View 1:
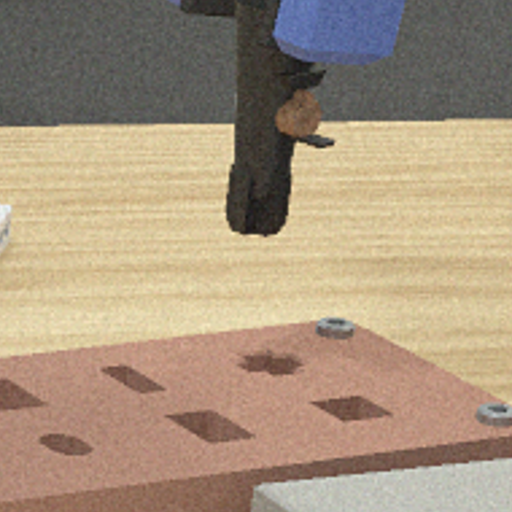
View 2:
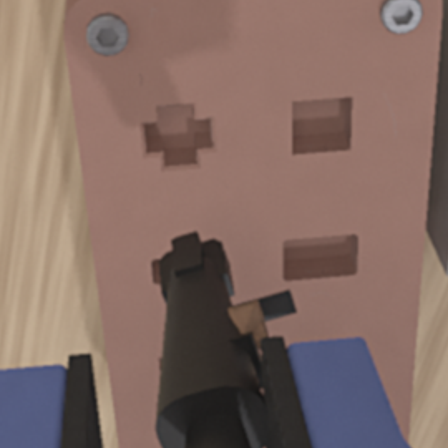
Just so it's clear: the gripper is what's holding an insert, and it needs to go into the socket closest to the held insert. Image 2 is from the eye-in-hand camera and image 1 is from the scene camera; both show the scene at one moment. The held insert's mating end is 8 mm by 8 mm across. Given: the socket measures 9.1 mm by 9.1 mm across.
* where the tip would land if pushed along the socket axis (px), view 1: [237, 367]
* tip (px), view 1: [254, 229]
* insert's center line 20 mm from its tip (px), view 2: [205, 359]
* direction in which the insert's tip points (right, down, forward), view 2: [-0.09, -0.56, 0.82]
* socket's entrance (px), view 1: [270, 362]
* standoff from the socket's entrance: 19.4 mm
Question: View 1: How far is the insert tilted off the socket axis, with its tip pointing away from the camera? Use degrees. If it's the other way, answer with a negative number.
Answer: 0
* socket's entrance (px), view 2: [178, 137]
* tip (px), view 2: [193, 253]
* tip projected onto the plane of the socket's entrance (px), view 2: [183, 173]
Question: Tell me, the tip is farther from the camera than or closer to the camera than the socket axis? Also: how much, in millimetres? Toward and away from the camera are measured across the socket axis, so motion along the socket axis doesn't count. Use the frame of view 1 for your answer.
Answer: 3.4 mm closer
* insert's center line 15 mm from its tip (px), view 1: [267, 120]
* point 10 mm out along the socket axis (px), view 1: [279, 292]
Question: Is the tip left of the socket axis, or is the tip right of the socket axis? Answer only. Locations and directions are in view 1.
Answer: left
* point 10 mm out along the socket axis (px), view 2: [183, 175]
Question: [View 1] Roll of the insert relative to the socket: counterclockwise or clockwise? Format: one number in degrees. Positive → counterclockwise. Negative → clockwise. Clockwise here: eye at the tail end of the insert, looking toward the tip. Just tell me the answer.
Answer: 14
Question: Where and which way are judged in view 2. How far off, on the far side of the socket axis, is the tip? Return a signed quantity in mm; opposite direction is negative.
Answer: 5.5
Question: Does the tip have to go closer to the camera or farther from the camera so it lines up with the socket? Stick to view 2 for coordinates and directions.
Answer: closer
